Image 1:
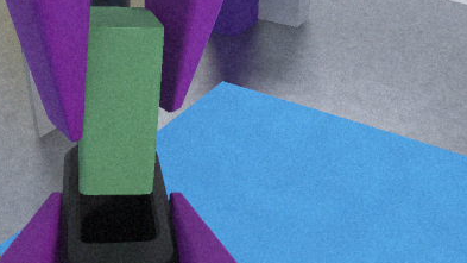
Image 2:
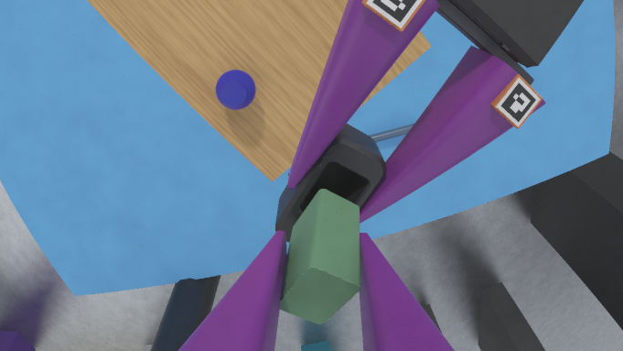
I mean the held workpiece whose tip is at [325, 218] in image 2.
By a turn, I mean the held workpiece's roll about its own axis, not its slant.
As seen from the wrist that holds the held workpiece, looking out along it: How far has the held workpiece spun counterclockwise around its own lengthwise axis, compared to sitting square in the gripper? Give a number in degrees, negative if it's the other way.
-29

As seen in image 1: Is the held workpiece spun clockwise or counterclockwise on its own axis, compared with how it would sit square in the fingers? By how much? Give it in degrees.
29° clockwise
